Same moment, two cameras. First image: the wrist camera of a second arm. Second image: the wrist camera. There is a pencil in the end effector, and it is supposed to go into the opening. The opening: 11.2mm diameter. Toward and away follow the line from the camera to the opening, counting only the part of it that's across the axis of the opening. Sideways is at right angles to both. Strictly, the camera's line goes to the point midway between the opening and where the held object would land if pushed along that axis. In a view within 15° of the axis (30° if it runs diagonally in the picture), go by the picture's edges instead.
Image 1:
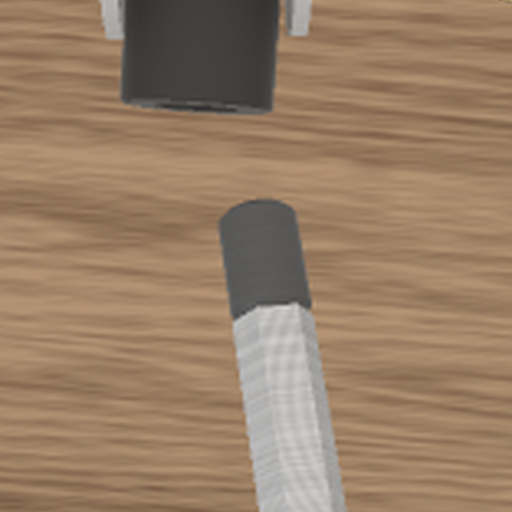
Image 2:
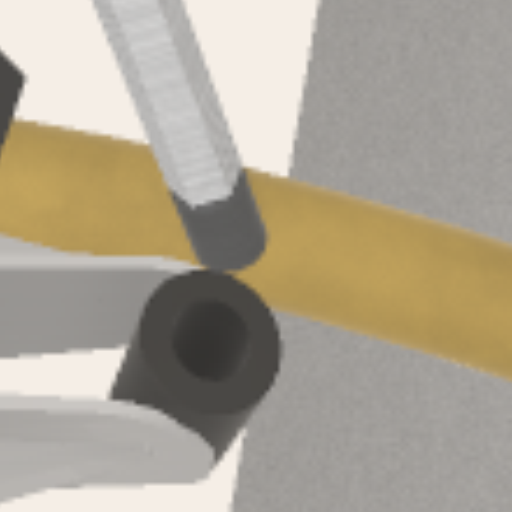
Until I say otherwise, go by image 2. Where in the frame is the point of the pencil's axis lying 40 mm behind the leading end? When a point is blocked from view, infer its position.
[153, 42]
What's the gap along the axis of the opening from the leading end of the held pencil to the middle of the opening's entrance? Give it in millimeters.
13 mm
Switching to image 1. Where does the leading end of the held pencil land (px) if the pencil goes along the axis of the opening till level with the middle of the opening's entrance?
[262, 111]
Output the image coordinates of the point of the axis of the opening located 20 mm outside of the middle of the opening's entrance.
[187, 261]
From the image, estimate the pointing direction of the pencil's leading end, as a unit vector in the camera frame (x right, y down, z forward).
[-0.13, -0.93, 0.33]
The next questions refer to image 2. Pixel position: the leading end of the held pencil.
[231, 245]
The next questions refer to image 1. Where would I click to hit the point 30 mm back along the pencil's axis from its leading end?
[291, 435]
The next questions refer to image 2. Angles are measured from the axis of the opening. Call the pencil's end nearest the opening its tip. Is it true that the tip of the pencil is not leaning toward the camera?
No
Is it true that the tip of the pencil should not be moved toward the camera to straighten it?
Yes
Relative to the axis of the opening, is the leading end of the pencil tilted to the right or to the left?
Right
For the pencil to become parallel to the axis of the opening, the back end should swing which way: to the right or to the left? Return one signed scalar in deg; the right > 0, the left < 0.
28
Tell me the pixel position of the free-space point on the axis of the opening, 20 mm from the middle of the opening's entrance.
[236, 291]
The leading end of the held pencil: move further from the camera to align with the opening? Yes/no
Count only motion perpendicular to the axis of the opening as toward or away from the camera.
No
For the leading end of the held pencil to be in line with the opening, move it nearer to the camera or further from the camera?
Nearer
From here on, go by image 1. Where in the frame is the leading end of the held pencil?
[256, 213]
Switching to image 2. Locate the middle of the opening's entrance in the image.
[210, 339]
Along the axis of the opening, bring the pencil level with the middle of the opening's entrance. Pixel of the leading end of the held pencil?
[215, 278]
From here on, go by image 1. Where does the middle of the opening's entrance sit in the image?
[196, 107]
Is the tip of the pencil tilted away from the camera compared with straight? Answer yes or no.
yes
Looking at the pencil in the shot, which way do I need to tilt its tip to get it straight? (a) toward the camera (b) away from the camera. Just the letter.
a
